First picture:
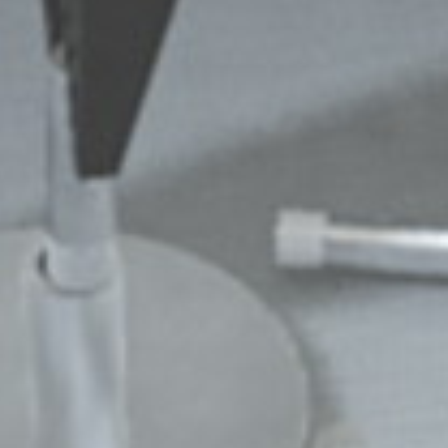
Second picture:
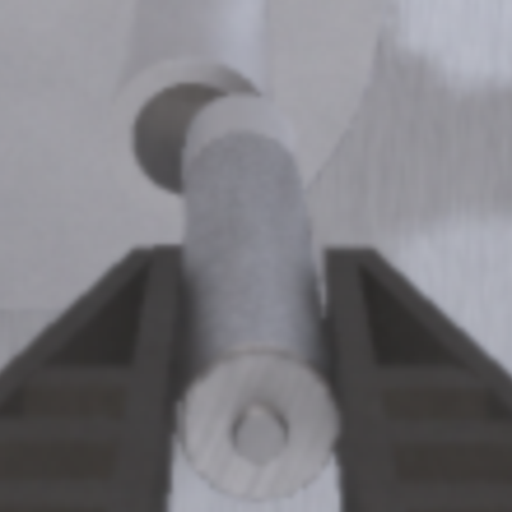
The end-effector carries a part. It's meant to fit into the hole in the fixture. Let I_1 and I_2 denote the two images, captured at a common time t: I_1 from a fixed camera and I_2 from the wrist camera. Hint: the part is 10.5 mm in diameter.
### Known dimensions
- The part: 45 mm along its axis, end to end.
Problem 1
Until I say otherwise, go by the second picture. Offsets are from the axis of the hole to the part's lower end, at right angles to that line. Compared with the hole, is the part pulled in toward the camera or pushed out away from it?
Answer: Pulled in
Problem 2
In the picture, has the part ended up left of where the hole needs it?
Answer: No
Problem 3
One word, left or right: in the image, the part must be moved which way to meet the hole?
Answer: left
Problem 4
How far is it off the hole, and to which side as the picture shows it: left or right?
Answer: 4.8 mm to the right
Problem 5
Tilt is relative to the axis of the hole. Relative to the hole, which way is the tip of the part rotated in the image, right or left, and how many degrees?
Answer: Left, 2 degrees
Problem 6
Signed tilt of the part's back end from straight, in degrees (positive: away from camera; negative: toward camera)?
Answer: -2°
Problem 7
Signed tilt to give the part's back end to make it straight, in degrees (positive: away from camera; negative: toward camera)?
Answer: +2°
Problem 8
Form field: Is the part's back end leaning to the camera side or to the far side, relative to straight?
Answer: The back end leans 2° to the camera side.
